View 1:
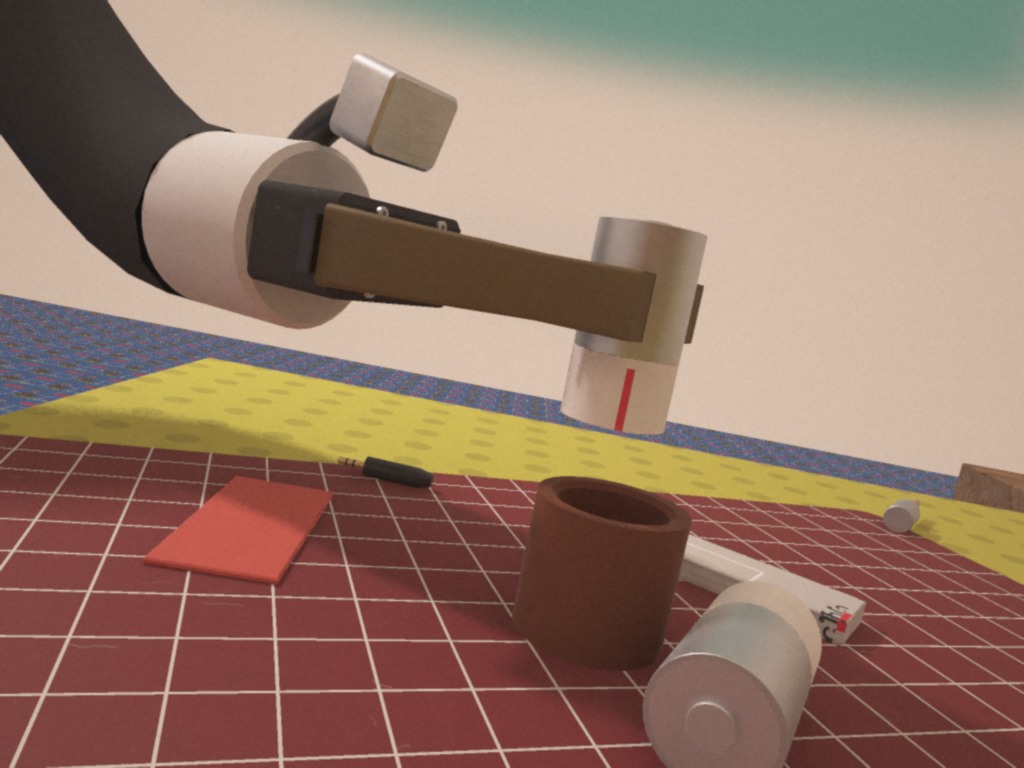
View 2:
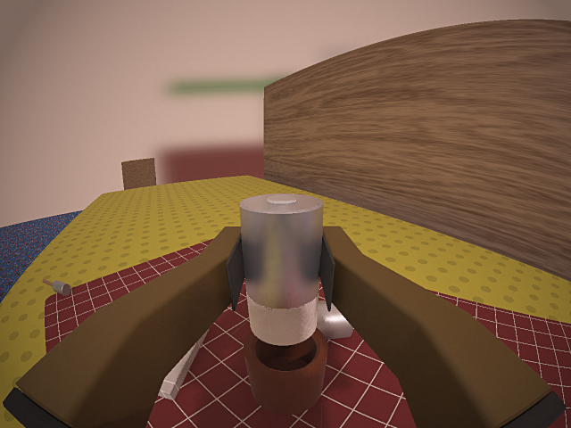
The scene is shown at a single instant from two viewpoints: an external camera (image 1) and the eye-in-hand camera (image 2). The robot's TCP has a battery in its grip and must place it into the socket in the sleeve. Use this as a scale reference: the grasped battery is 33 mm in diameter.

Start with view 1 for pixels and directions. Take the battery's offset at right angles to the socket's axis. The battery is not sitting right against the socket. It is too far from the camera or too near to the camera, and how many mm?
Too far from the camera, by 3 mm.
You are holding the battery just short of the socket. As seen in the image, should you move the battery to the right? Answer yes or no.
Yes
